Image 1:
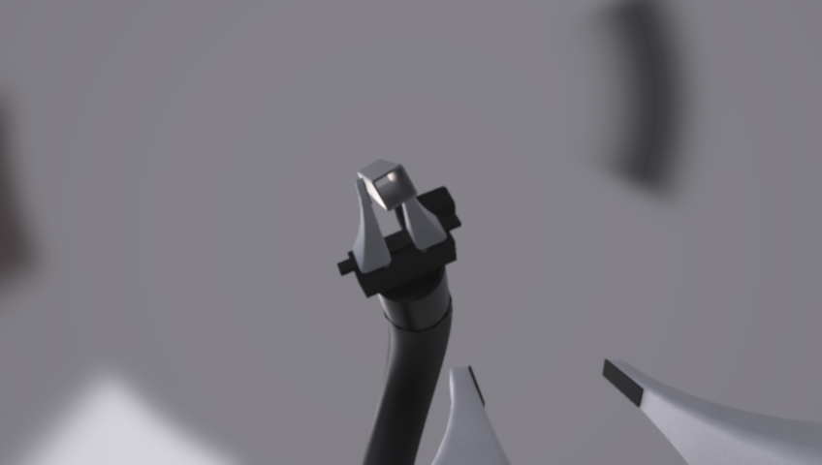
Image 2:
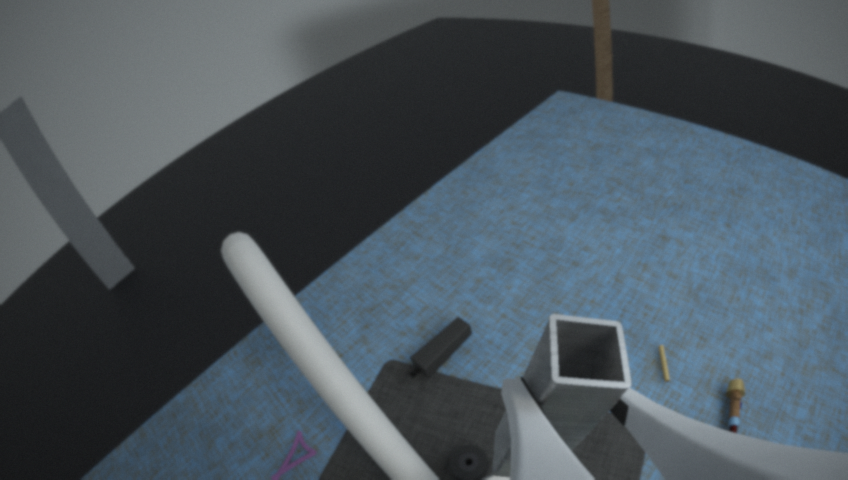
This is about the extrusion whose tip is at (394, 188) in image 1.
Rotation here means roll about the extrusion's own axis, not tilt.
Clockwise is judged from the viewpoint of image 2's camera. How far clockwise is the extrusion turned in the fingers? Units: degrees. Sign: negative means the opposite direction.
8

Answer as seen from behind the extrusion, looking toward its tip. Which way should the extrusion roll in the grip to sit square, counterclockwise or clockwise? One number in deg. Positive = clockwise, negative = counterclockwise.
-8

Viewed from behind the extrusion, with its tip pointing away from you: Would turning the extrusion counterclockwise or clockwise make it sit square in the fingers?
counterclockwise

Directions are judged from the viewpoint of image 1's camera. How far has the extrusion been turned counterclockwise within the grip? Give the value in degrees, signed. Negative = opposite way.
8
